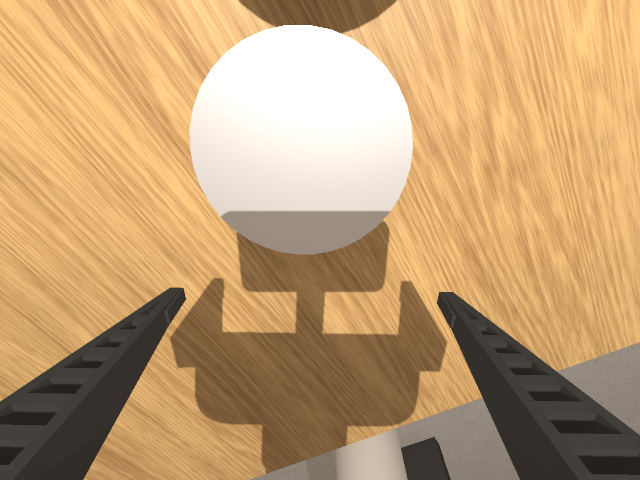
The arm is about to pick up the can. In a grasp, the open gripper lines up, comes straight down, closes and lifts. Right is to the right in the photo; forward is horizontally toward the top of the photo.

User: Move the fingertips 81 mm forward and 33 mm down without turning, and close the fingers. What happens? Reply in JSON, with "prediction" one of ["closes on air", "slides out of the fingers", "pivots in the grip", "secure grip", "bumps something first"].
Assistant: {"prediction": "slides out of the fingers"}
